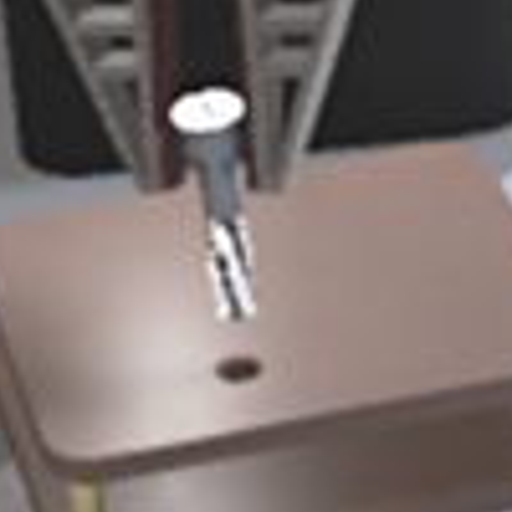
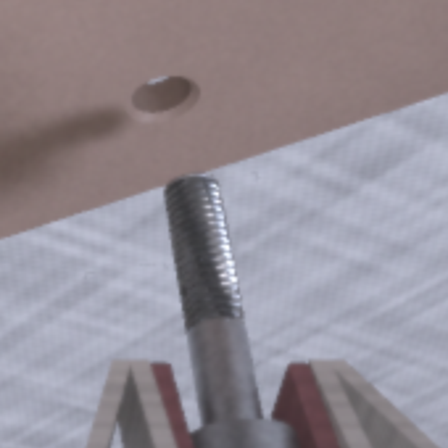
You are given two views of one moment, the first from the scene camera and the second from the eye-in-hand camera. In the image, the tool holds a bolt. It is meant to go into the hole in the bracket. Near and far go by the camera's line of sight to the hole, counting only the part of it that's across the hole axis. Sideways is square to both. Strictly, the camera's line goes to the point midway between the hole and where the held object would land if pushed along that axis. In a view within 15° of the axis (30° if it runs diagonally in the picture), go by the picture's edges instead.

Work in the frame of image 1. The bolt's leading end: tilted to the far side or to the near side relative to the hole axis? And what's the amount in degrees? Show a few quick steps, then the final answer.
If it were straight, the bolt would be seen about 58° from end-on
It's seen about 59° from end-on
Its tail end leans 59 - 58 = 1° to the far side, so its leading end points to the near side
Answer: near side, 1 deg

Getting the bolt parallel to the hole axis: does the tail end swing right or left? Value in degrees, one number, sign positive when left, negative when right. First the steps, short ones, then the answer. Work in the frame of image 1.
Leading end at (238, 309)
30 mm back along its center line: (212, 143)
If it were straight, that would be at (226, 143)
The difference has a component of 13.9 px left
At about 6.51 px/mm, that's 13.9 / 6.51 = 2.1 mm
Its tail end leans asin(2.1 / 30) = 4° that way, so its leading end points right
Answer: -4

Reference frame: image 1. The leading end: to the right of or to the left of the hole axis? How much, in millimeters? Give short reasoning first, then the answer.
Leading end at (238, 309), hole at (238, 368)
Gap along the axis ≈ 11.4 mm
Pushed straight in, it lands at (242, 371)
Its miss has a component of 4.0 px right
Scale that way ≈ 6.3 px/mm
Offset = 4.0 / 6.3 = 0.6 mm
Answer: right, 0.6 mm

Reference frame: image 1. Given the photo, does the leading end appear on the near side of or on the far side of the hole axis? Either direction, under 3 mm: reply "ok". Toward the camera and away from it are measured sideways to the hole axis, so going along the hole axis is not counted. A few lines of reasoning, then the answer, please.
Image 1: leading end at (238, 309), hole at (238, 368)
Image 2: leading end at (191, 187), hole at (162, 100)
Let g be the gap along the axis, d the offset away from image 1's camera, and s the offset to the right in image 1
s ≈ 0.6 mm
In image 1 it looks 9.1 mm out along the axis: 0.84 g + 0.54 d = 9.1
In image 2 it looks 9.7 mm out along the axis: 0.81 g - 0.58 d + 0.06 s = 9.7
Solving: g = 11.4 mm, d = -0.8 mm
Answer: ok
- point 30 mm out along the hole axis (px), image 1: (226, 205)
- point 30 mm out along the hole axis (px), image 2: (225, 338)
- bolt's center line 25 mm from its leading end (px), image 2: (227, 398)
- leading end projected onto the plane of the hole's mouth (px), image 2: (168, 102)

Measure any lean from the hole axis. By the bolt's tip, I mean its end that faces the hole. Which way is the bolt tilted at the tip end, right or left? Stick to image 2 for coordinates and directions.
Right

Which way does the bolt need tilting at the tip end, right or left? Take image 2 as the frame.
Left
